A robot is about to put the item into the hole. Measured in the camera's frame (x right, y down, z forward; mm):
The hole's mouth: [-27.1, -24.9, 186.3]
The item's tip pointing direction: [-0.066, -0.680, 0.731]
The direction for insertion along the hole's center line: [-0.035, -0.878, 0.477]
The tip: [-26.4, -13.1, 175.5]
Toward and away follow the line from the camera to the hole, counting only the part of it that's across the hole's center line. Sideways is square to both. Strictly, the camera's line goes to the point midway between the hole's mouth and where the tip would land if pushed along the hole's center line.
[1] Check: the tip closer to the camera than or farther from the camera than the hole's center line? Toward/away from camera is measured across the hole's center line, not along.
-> Closer
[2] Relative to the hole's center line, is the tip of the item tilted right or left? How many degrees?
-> 1° right
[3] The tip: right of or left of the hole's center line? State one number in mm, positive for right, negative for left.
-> -0.5
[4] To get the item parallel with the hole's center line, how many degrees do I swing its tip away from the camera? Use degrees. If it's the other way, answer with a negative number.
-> -19
